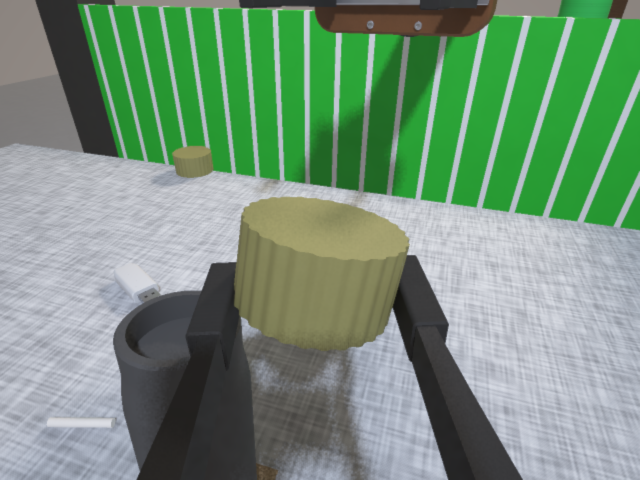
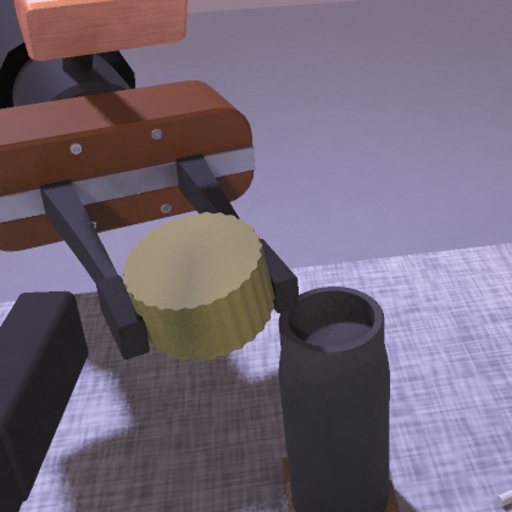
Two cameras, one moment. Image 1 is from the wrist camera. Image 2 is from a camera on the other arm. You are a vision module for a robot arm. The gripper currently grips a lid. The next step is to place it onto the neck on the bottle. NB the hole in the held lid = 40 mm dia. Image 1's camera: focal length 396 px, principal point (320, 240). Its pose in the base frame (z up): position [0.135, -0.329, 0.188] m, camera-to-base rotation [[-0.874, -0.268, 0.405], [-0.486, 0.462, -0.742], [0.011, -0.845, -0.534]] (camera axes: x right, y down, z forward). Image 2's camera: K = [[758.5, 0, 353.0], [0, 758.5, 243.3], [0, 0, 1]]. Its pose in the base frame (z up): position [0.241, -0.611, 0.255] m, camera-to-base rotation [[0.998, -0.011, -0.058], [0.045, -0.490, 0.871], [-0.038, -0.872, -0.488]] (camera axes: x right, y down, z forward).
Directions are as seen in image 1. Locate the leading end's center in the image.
(311, 300)

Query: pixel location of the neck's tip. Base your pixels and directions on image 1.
(179, 323)

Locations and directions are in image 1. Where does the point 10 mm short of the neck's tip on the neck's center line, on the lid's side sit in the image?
(175, 297)

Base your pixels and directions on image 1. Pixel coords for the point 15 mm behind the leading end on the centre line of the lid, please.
(320, 253)

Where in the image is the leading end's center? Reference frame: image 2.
(209, 309)

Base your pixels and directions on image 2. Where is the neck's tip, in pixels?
(331, 317)

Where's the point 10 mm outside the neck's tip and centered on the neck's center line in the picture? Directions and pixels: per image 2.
(330, 295)

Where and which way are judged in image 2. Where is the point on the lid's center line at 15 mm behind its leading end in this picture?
(199, 277)

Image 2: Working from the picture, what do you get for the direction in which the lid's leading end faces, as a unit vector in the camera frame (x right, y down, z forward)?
[0.10, 0.73, 0.67]

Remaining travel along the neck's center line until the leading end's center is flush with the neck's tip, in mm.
15 mm

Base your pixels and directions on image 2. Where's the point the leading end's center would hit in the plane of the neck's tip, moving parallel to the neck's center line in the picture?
(215, 343)

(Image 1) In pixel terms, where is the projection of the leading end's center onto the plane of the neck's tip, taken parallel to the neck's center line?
(310, 341)

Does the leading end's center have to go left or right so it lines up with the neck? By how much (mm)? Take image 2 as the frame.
41 mm right

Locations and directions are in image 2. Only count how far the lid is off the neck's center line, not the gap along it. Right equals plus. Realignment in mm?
41 mm

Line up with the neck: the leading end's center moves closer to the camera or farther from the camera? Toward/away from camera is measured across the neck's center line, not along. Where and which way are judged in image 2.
farther

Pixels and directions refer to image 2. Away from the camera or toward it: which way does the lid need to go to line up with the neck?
away

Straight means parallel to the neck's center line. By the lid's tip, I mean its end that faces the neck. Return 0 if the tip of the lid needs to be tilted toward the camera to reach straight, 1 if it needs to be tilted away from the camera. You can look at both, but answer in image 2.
0

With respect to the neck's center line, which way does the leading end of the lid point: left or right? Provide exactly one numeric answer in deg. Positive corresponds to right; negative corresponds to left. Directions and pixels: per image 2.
+6

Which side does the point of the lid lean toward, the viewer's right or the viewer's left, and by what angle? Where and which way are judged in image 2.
The viewer's right, 6°

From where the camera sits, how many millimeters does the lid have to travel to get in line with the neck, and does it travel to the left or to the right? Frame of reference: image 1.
39 mm, to the left

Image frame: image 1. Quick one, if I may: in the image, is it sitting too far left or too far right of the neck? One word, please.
right
